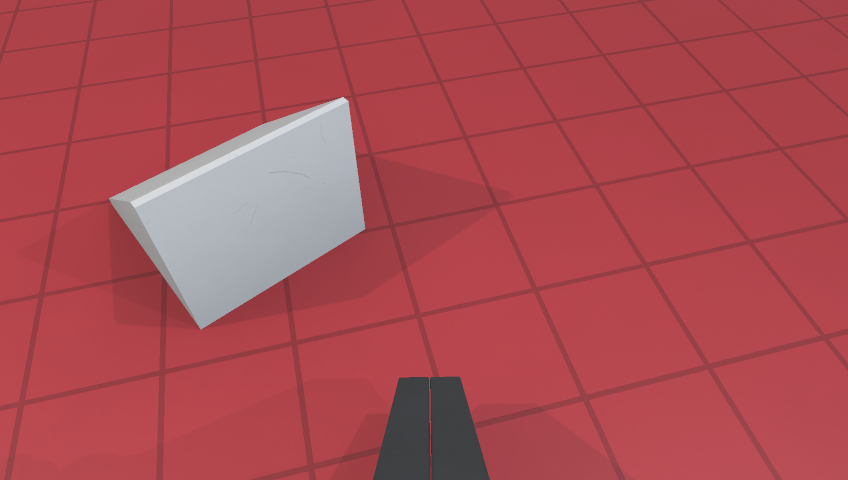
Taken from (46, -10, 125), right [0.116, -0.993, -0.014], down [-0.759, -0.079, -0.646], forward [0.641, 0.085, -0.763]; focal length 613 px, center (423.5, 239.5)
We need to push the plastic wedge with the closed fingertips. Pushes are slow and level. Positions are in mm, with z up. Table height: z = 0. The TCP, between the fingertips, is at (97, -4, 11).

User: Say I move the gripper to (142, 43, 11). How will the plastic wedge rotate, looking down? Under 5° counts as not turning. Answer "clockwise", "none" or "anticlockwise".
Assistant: none

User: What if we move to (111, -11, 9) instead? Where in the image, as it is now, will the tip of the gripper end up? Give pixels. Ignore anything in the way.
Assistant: (469, 360)
